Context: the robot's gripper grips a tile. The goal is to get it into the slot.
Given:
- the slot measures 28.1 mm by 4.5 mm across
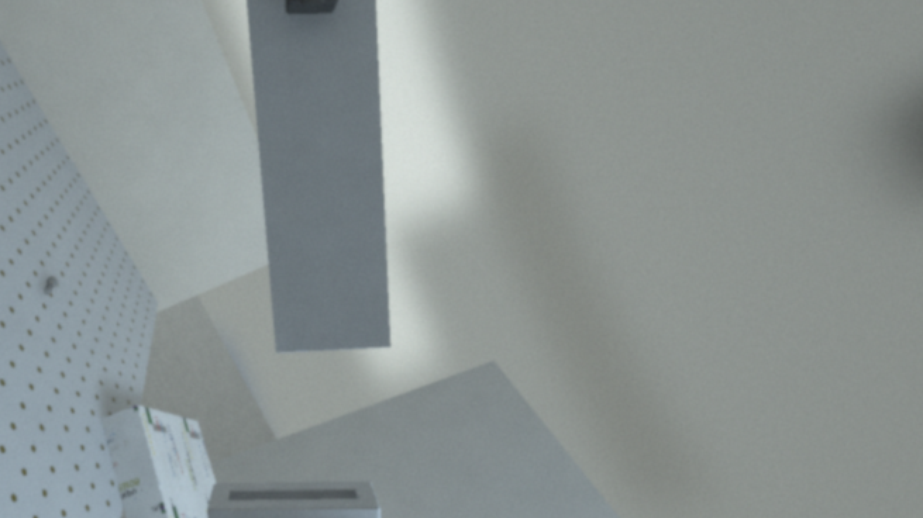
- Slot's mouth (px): (291, 494)
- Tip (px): (332, 349)
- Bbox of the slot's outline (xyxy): [227, 488, 358, 499]
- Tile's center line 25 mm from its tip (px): (325, 244)
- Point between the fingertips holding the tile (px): (308, 18)

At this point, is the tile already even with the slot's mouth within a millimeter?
No
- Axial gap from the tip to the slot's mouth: 28 mm
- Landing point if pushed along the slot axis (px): (333, 456)

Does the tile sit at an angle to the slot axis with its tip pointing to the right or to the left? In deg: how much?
2.8° right

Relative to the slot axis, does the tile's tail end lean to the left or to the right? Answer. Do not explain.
Left

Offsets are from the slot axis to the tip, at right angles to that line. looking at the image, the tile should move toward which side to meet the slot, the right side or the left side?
the left side

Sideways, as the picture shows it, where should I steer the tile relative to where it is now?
Further left

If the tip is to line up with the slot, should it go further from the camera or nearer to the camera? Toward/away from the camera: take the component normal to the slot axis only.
Nearer

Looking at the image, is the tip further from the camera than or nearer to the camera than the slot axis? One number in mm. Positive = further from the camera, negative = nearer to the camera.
21

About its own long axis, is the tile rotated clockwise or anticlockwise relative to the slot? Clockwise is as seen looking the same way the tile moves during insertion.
Clockwise

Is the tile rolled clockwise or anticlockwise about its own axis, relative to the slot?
Clockwise

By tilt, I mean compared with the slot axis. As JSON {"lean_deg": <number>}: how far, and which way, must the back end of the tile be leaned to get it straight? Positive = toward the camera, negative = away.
{"lean_deg": 2.0}

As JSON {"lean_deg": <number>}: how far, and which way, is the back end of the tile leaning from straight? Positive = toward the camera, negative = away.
{"lean_deg": -2.0}
